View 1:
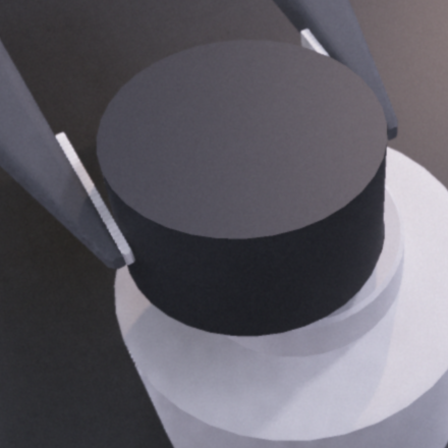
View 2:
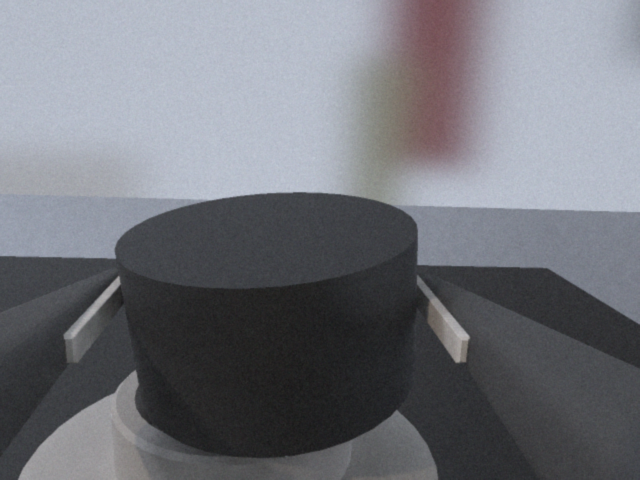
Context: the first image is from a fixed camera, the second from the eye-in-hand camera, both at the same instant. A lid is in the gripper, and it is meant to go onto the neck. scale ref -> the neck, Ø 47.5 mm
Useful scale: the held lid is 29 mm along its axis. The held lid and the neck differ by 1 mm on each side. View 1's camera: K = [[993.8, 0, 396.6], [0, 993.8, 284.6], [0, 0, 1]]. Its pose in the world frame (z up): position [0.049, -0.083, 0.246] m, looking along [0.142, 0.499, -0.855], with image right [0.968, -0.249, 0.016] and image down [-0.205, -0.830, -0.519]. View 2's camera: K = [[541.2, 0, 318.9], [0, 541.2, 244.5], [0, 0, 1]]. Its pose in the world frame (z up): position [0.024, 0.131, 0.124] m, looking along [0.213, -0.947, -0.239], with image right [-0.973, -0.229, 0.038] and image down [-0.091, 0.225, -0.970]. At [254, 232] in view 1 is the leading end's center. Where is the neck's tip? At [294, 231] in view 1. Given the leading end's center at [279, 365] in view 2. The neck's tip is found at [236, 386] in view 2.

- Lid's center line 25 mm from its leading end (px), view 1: [245, 144]
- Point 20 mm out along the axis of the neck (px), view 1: [286, 173]
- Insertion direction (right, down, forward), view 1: [-0.02, 0.52, 0.85]
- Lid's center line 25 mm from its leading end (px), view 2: [270, 246]
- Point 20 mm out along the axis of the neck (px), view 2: [236, 292]
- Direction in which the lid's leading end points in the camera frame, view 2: [0.04, 0.94, 0.33]
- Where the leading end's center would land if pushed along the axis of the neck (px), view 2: [279, 388]
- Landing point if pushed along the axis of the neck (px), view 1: [257, 246]

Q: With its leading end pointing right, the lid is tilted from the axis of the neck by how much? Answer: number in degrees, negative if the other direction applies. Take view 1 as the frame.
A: -3

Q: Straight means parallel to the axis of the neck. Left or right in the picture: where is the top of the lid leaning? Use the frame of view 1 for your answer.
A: Right

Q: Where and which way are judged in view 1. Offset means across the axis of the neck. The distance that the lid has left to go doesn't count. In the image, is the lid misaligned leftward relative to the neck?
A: Yes

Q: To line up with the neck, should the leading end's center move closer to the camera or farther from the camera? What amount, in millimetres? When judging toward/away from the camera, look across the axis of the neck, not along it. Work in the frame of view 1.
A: Farther, 2 mm

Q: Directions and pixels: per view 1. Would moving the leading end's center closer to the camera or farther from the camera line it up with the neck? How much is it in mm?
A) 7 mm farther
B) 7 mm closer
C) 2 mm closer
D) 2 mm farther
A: D

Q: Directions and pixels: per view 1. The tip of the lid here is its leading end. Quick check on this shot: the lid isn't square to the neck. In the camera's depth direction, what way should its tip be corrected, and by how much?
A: Away from the camera, 7°

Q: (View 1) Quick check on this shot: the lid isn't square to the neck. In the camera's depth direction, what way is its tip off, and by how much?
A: Toward the camera, 7°
